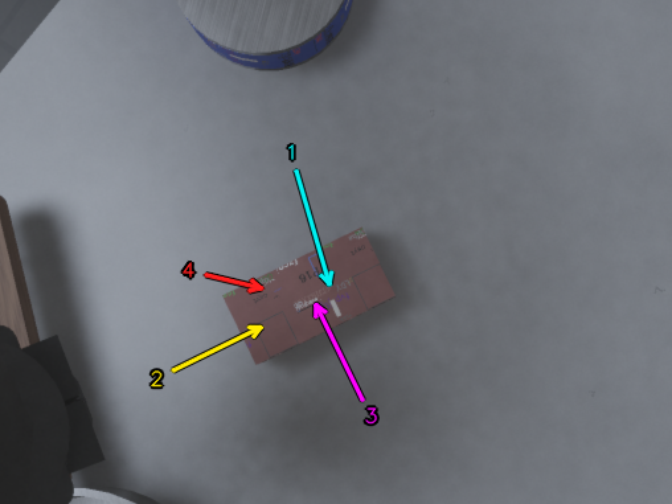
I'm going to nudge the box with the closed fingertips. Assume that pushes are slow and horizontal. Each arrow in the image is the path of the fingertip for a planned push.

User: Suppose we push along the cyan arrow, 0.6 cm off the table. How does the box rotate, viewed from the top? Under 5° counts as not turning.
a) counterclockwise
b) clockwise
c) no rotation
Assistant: b
